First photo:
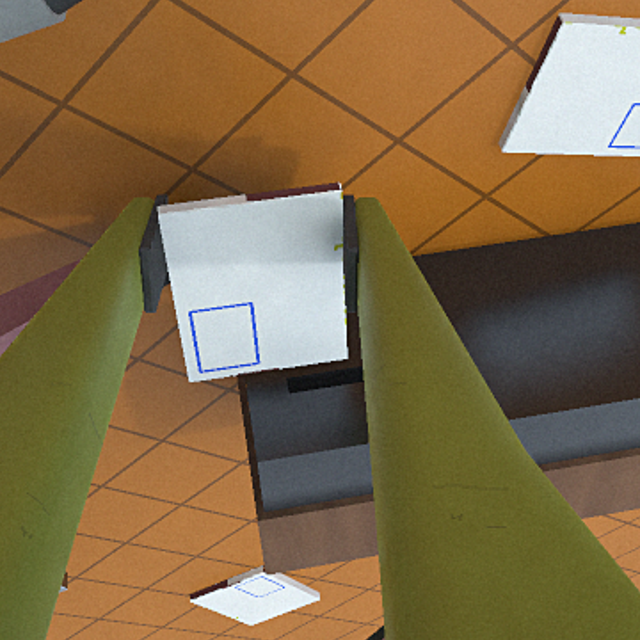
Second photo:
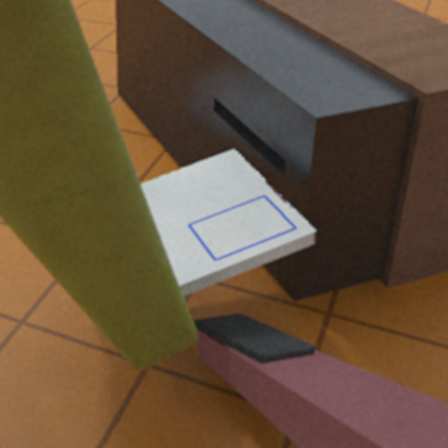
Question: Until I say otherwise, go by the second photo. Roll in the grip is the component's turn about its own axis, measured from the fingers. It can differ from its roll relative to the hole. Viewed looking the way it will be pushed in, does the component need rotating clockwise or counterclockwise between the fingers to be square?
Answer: clockwise

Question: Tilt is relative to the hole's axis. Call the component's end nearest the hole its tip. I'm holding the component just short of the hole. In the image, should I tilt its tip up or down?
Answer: Down

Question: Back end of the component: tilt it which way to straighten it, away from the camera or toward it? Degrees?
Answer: Toward the camera, 6°

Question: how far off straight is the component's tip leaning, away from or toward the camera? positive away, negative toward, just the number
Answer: -6°

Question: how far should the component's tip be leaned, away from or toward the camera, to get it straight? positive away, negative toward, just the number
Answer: +6°

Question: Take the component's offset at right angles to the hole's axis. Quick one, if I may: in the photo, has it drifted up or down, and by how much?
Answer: Down, 10 mm

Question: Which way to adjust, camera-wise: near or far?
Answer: Far.

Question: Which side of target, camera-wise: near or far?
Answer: Near.

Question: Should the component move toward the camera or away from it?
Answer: away
